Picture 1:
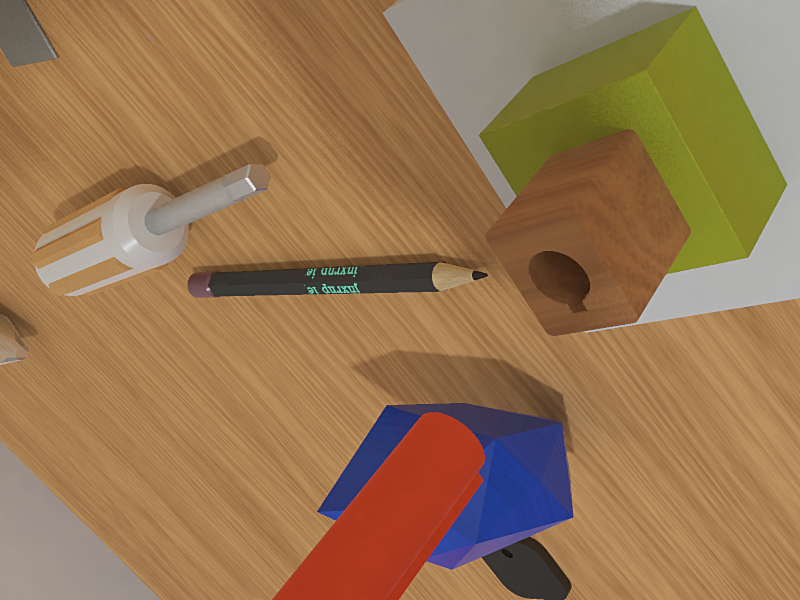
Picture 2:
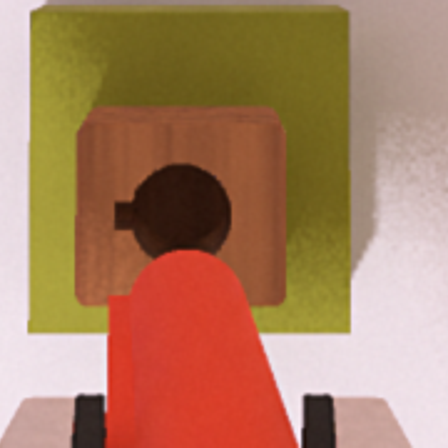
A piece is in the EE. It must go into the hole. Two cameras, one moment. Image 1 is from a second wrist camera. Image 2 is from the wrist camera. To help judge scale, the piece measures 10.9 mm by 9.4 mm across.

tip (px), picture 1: [450, 442]
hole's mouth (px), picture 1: [558, 278]
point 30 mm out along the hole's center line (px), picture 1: [455, 422]
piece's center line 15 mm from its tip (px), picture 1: [380, 533]
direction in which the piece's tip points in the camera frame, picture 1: [0.55, -0.58, 0.60]
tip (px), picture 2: [187, 310]
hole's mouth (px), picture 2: [180, 215]
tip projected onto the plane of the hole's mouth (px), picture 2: [189, 248]
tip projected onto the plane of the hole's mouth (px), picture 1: [572, 270]

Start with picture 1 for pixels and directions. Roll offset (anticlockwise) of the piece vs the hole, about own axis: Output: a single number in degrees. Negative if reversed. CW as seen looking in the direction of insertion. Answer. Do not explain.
0

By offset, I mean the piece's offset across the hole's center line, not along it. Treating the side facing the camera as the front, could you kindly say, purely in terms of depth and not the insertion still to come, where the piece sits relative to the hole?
In front of it

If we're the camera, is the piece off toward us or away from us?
toward us

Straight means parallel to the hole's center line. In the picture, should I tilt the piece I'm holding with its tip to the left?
Yes

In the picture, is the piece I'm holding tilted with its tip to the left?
No

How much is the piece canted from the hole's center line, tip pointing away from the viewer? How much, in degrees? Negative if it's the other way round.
1

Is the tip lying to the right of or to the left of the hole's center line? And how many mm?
0.9 mm right

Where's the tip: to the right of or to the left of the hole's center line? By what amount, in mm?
0.9 mm right
